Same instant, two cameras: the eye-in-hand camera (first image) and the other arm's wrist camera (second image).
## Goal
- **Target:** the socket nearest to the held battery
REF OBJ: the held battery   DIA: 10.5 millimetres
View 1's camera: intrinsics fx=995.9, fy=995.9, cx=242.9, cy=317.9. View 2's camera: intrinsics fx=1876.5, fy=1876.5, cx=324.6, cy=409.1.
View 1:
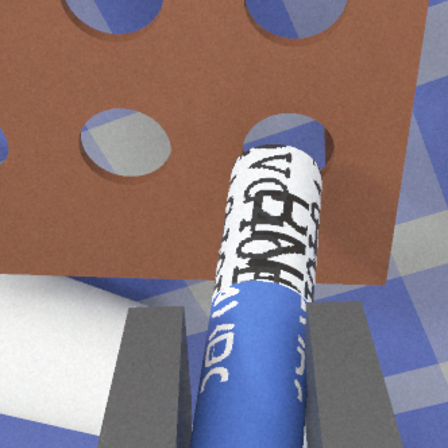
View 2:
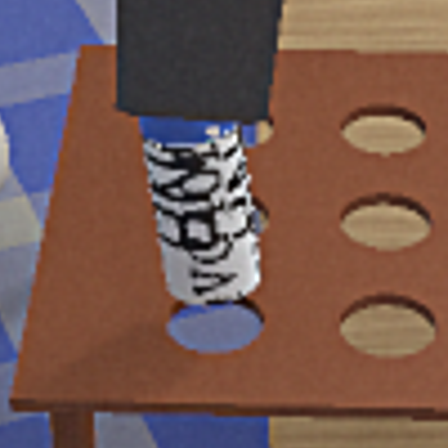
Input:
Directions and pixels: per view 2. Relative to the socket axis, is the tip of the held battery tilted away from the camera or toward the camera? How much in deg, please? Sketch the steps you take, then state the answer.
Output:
If it were straight, the held battery would be seen about 51° from end-on
It's seen about 56° from end-on
Its rear end leans 56 - 51 = 5° away from the camera, so its tip points toward the camera
Answer: Toward, 5°
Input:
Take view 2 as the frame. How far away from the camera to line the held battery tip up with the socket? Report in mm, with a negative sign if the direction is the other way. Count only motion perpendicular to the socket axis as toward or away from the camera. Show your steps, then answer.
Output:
View 2: tip at (214, 280), socket at (214, 320)
View 1: tip at (276, 176), socket at (288, 152)
Let g be the gap along the axis, d the offset away from view 2's camera, and s the offset to the right in view 2
s ≈ 0.1 mm
In view 2 it looks 4.4 mm out along the axis: 0.77 g + 0.64 d = 4.4
In view 1 it looks -1.3 mm across the axis (right is positive): -1.0 d - 0.03 s = -1.3
Solving: g = 4.6 mm, d = 1.3 mm
Answer: -1.3
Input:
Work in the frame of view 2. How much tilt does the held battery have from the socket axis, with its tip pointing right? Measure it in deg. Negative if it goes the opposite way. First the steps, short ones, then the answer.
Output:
Tip at (214, 280)
10 mm back along its center line: (202, 204)
If it were straight, that would be at (212, 207)
The difference has a component of 10.0 px left
At about 9.3 px/mm, that's 10.0 / 9.3 = 1.1 mm
Its rear end leans asin(1.1 / 10) = 6° that way, so its tip points right
Answer: 6
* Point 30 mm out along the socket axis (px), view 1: (287, 334)
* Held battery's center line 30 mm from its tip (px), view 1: (252, 390)
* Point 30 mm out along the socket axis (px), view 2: (209, 93)
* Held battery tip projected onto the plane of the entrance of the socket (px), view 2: (215, 313)
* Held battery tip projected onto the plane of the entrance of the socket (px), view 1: (277, 152)
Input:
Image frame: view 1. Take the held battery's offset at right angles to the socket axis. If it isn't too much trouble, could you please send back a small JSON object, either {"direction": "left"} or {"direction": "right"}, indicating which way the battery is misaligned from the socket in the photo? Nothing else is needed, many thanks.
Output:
{"direction": "left"}
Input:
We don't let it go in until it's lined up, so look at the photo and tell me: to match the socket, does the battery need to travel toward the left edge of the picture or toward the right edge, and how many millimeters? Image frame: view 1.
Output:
Toward the right edge, 1.3 mm
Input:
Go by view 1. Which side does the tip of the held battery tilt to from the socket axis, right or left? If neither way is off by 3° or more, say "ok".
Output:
Right
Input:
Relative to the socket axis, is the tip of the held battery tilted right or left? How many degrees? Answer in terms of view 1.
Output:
Right, 4°
